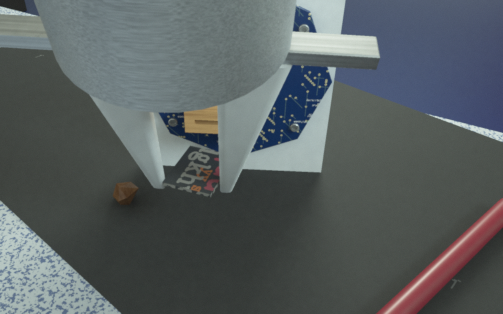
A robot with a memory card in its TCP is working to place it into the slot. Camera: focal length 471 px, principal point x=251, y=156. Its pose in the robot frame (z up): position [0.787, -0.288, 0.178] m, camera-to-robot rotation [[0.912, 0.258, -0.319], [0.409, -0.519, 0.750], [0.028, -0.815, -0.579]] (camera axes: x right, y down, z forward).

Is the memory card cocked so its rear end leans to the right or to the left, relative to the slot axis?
Left

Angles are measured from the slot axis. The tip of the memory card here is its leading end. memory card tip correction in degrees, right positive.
-15

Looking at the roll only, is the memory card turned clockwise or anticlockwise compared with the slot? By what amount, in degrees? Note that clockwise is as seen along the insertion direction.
1 degree clockwise

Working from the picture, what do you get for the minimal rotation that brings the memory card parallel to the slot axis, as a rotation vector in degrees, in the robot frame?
[0, 0, 16]

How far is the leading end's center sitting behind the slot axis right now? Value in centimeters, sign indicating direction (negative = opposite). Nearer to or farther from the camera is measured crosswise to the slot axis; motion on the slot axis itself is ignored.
0.2

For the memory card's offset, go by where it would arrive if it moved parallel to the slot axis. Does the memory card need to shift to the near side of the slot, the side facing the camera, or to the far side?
near

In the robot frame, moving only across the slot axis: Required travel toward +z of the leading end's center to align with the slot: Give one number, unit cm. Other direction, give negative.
0.2

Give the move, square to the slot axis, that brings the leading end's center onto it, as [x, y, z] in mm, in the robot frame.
[0.0, 0.0, 1.8]

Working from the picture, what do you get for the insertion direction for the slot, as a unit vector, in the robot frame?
[-0.38, 0.93, 0.00]
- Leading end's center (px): x=212, y=151
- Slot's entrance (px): x=217, y=123
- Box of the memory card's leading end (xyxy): [190, 145, 234, 158]
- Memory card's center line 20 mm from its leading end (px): x=196, y=174
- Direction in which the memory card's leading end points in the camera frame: [0.30, -0.55, 0.78]
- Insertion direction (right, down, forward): [0.04, -0.58, 0.82]
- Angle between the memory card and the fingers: 75 degrees
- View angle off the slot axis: 32 degrees
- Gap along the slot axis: 2.6 cm
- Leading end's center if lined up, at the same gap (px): x=212, y=149
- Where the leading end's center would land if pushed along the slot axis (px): x=216, y=125
